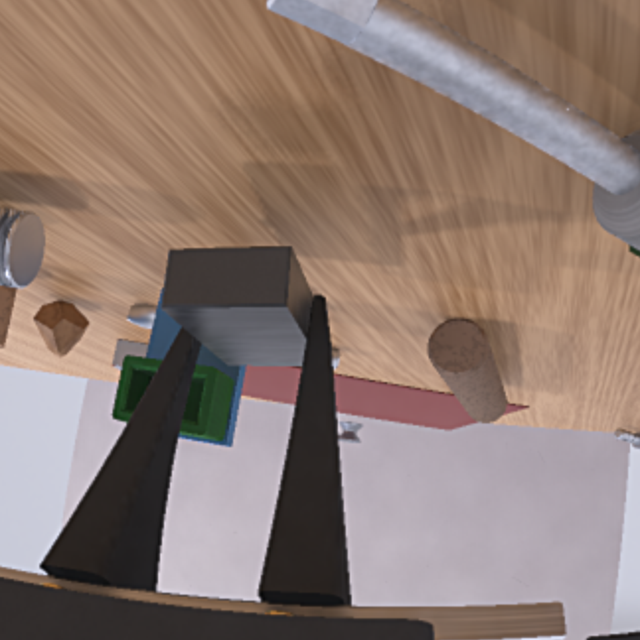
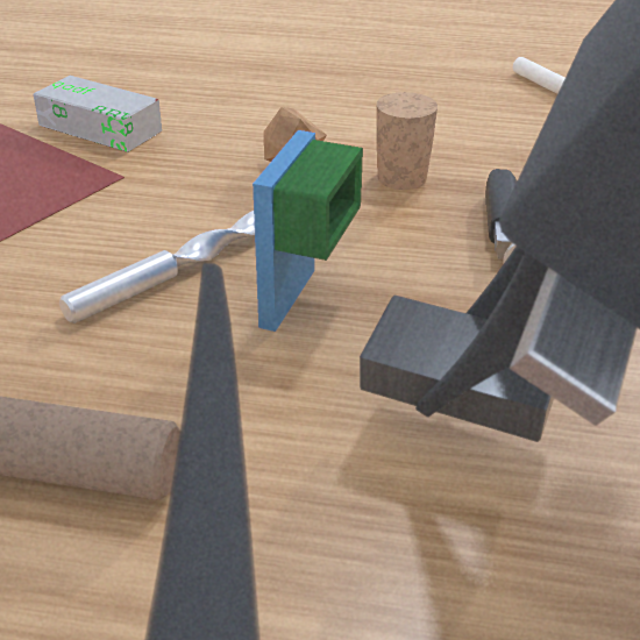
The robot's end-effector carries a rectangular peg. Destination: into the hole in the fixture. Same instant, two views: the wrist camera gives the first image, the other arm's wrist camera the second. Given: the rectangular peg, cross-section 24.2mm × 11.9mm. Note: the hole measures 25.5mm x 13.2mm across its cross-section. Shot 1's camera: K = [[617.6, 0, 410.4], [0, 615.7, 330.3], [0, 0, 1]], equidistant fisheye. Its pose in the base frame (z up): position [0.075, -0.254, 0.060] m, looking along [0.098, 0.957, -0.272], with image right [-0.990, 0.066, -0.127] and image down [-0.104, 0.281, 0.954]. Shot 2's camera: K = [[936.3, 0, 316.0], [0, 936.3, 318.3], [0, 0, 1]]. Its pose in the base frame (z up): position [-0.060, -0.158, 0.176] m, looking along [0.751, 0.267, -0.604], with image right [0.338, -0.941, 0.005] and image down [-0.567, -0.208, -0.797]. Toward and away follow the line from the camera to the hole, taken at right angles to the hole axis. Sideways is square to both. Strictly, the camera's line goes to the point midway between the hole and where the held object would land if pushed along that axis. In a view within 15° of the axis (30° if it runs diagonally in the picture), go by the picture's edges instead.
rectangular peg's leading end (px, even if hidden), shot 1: (276, 343)
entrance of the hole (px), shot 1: (162, 393)
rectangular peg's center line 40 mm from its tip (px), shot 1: (233, 288)
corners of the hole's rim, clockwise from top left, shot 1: (131, 367), (204, 377), (195, 421), (123, 408)
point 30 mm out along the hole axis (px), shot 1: (112, 371)
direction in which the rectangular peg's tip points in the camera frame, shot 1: [0.00, 0.29, 0.96]
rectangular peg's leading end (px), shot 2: (375, 341)
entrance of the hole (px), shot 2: (344, 202)
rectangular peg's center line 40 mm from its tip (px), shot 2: (529, 383)
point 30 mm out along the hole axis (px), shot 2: (446, 221)
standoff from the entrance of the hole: 0.0223 m
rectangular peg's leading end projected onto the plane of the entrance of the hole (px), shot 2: (295, 323)
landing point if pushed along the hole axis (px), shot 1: (297, 363)
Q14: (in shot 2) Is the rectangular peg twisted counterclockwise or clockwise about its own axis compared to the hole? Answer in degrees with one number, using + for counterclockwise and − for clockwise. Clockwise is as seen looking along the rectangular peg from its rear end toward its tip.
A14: 7
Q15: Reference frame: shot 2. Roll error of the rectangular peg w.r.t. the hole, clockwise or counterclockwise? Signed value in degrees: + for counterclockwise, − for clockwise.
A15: 7
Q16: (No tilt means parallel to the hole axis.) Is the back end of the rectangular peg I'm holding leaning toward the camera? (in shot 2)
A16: Yes.
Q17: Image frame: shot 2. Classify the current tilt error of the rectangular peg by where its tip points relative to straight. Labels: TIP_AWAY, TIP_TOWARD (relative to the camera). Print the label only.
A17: TIP_AWAY
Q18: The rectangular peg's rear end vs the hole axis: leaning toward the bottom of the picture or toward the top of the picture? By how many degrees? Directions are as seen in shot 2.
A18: down, 3°
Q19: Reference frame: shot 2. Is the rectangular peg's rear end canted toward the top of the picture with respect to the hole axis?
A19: no
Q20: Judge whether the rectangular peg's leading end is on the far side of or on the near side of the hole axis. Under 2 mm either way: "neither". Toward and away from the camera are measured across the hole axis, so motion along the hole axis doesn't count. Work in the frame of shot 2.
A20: near side
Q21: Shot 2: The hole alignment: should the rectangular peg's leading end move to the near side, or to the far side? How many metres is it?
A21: far side, 0.0250 m
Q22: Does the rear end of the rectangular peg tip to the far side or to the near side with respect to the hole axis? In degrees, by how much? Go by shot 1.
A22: near side, 3°
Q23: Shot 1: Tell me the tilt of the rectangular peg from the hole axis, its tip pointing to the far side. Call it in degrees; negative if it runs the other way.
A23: 3
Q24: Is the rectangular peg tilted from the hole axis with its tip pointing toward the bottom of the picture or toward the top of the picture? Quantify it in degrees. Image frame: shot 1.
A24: down, 2°
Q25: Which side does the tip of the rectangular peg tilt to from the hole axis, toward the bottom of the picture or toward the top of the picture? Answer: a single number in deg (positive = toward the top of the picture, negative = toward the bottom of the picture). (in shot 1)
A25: -2
